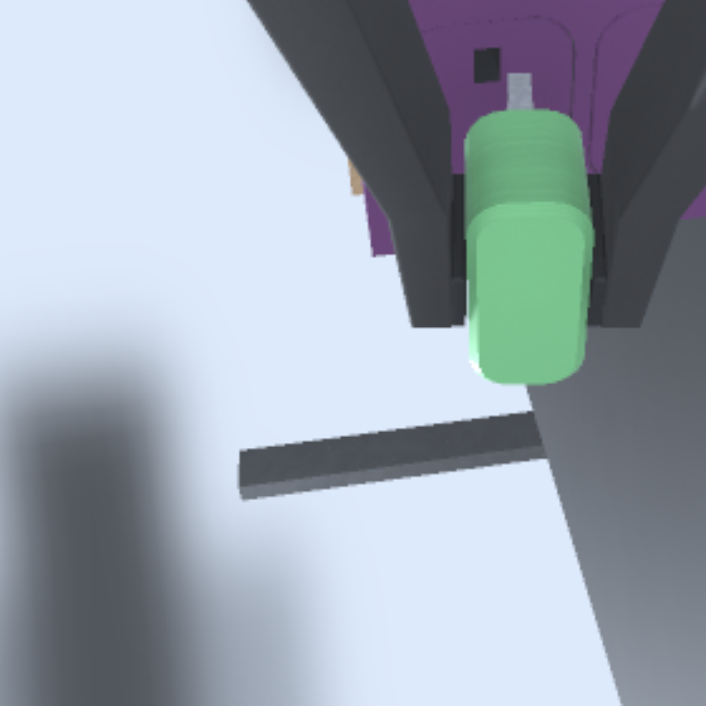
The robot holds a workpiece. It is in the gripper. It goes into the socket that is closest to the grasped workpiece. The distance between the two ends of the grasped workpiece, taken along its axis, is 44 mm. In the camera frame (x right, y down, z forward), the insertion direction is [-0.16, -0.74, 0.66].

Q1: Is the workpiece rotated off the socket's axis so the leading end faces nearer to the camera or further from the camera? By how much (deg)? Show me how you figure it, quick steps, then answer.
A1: If it were straight, the workpiece would be seen about 39° from end-on
It's seen about 37° from end-on
Its back end leans 39 - 37 = 2° nearer to the camera, so its leading end points further from the camera
=> 2 degrees further
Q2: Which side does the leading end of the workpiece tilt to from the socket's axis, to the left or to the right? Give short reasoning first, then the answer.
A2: Leading end at [518, 136]
30 mm back along its center line: [524, 246]
If it were straight, that would be at [550, 246]
The difference has a component of 24.5 px to the left
At about 5.98 px/mm, that's 24.5 / 5.98 = 4.1 mm
Its back end leans asin(4.1 / 30) = 8° that way, so its leading end points to the right
=> right
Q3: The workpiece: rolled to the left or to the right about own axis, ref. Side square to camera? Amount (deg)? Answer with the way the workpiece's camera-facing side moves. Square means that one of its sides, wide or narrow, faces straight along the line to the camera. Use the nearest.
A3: 4 degrees right
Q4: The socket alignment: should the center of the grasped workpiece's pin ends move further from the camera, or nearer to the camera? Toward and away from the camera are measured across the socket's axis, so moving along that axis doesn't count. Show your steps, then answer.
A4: Leading end at [518, 136], socket at [487, 116]
Gap along the axis ≈ 4.1 mm
Pushed straight in, it lands at [514, 123]
Its miss has a component of 14.8 px further from the camera
Scale that way ≈ 4.29 px/mm
Offset = 14.8 / 4.29 = 3.4 mm
=> nearer
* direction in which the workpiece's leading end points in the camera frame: [-0.01, -0.74, 0.67]
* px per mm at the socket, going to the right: 5.4
